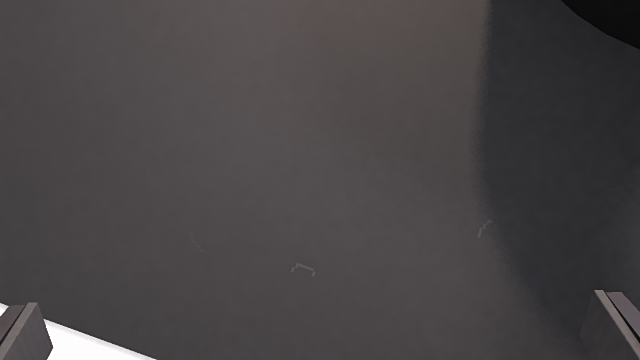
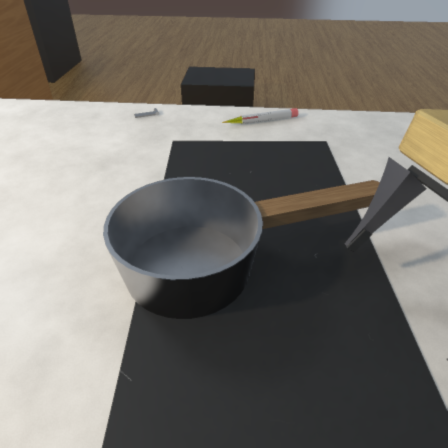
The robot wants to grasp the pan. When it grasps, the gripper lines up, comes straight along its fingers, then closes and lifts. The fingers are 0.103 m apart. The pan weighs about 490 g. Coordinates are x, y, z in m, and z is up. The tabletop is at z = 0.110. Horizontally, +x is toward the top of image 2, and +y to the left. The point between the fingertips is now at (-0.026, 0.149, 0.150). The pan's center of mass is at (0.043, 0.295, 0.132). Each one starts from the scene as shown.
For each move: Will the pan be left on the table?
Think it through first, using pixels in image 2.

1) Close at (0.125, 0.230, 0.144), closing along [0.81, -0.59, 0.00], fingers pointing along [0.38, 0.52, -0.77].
Open fingertips: (235, 210) and (287, 165)
Their height above the table: 0.034 m
Way in: a finger hits the pan at (250, 199).
Answer: Yes.

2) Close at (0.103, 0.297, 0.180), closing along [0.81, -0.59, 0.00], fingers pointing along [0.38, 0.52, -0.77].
Open fingertips: (157, 192) and (228, 145)
Their height above the table: 0.070 m
Way in: clear.
Between the pads: nothing. They close 0.013 m short of it.
Answer: Yes.
